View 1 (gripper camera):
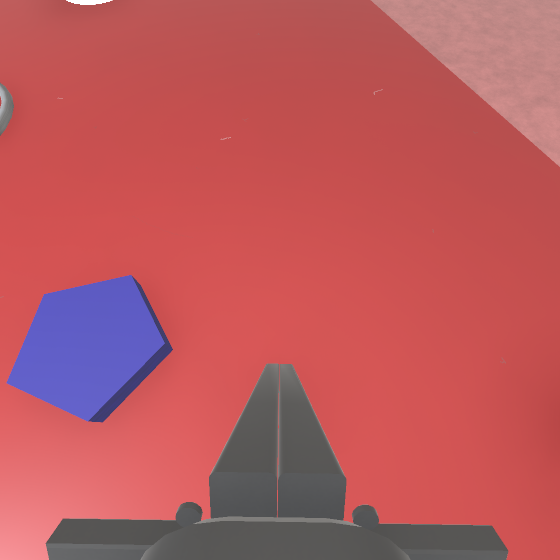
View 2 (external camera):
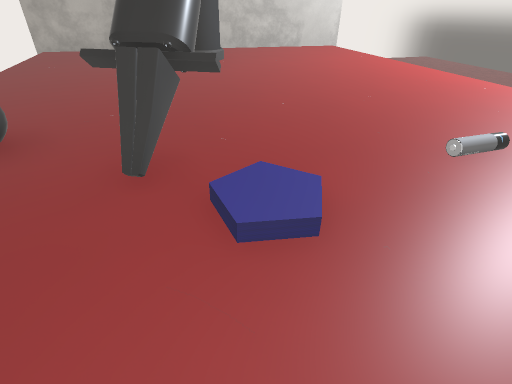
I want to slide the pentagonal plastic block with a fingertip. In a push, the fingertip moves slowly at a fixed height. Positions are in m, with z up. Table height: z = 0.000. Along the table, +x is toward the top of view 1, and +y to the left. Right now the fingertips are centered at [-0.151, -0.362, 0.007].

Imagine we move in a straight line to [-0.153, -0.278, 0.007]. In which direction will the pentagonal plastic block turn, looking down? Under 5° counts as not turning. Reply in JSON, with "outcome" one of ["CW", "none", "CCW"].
{"outcome": "CW"}
